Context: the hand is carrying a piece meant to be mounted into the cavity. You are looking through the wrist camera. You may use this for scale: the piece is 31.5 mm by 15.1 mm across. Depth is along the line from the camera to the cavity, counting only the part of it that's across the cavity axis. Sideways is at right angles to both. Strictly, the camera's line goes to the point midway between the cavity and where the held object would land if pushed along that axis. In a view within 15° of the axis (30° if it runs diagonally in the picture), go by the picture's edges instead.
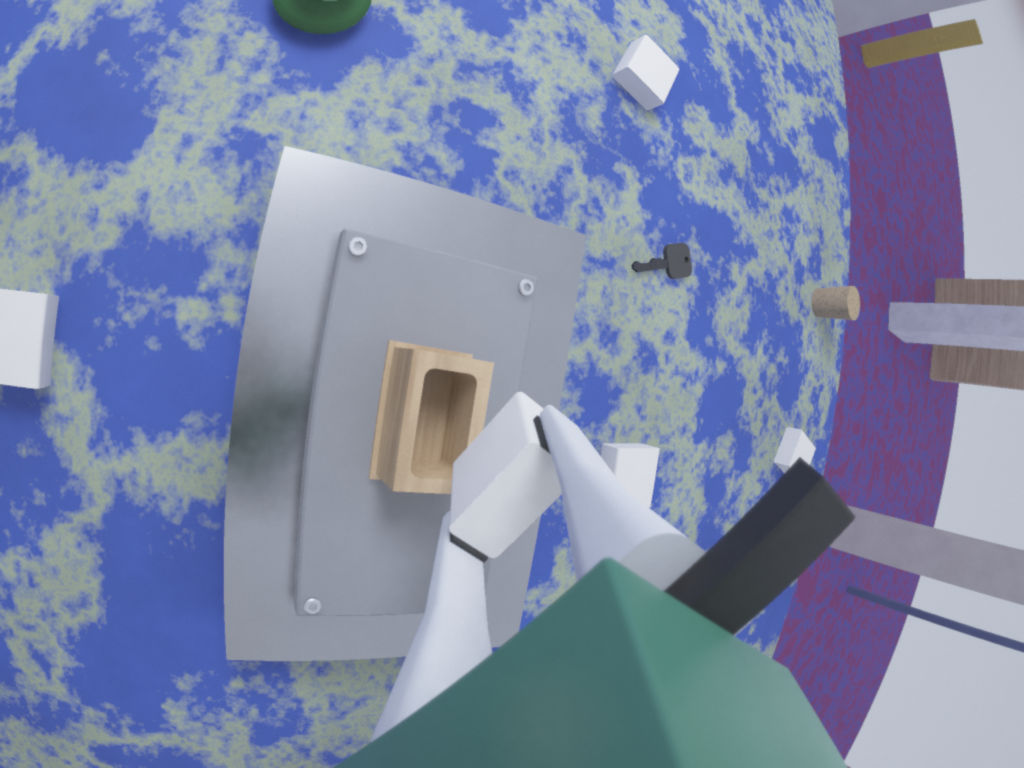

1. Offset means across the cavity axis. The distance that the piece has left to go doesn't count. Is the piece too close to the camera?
No.

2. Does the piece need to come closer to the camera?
Yes.

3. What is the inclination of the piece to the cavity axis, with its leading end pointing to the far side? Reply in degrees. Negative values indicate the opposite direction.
17

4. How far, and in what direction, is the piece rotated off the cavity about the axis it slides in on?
26 degrees clockwise

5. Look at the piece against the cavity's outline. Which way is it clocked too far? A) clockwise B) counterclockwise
A

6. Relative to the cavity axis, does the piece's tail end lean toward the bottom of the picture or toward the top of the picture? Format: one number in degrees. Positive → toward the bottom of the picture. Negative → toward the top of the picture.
22

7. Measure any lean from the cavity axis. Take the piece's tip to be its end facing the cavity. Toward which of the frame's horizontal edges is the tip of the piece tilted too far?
Toward the top edge
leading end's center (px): [503, 443]
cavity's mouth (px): [444, 425]
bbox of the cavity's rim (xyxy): [409, 366, 478, 480]
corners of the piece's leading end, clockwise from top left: [519, 389], [557, 420], [489, 492], [450, 465]
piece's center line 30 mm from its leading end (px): [510, 495]
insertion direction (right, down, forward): [-0.49, -0.09, 0.87]
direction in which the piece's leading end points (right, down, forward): [-0.07, -0.32, 0.95]
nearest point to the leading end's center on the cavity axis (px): [465, 435]
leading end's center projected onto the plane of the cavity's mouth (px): [479, 433]
